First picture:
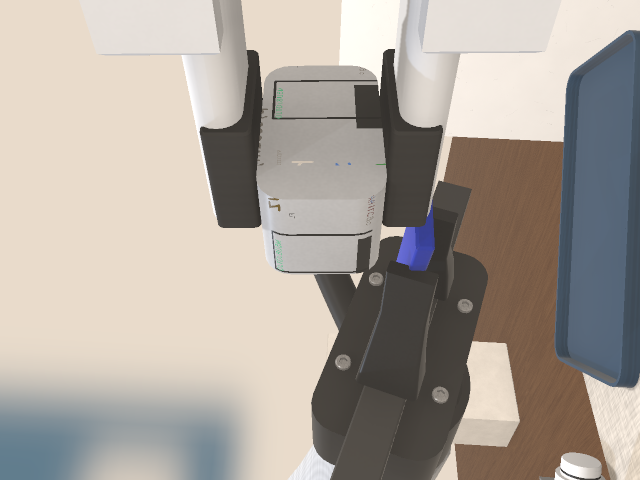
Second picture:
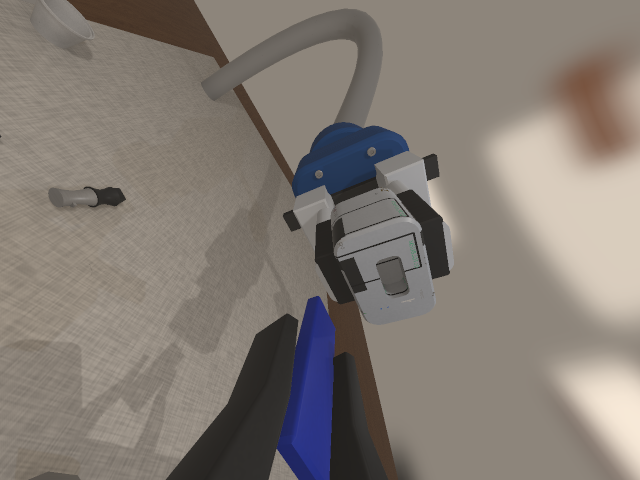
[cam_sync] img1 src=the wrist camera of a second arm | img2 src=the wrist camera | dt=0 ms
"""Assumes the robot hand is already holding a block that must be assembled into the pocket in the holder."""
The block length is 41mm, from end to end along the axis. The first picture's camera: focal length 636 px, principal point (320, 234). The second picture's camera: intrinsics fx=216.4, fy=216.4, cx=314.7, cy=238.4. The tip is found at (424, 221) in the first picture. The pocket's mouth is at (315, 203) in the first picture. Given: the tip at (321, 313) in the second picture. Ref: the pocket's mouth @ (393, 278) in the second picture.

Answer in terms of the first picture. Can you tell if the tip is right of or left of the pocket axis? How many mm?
right, 26.7 mm
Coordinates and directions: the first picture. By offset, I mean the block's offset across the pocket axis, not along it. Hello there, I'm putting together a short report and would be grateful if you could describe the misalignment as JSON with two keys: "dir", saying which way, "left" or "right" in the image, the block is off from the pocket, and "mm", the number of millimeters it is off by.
{"dir": "right", "mm": 26.7}
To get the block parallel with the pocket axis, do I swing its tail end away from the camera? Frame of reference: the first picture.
no
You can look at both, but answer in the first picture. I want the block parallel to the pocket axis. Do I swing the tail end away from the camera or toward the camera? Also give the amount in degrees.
toward, 14°
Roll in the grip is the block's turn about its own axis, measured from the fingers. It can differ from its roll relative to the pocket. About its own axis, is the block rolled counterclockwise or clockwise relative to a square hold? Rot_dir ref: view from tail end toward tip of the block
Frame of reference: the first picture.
clockwise
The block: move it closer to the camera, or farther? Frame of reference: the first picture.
Farther
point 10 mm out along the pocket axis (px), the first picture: (316, 229)
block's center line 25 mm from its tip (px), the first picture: (411, 261)
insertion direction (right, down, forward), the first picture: [-0.01, -0.63, -0.77]
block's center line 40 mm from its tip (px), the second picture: (301, 461)
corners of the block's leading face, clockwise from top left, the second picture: (310, 299), (318, 296), (333, 326), (325, 329)
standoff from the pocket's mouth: 2.1 mm
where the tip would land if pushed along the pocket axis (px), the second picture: (321, 308)
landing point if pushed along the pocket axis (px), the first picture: (425, 215)
